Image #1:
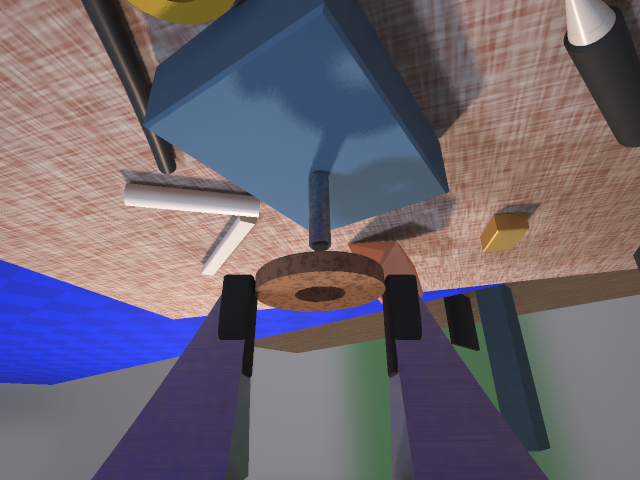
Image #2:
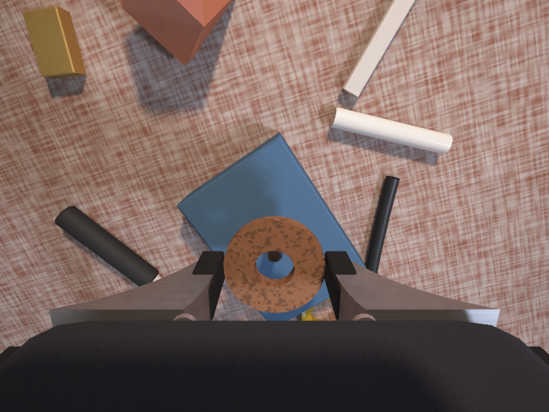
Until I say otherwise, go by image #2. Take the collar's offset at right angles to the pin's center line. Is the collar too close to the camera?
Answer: Yes.

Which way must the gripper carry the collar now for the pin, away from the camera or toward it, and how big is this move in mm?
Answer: Away from the camera, 1.5 mm.

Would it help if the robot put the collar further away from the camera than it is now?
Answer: Yes
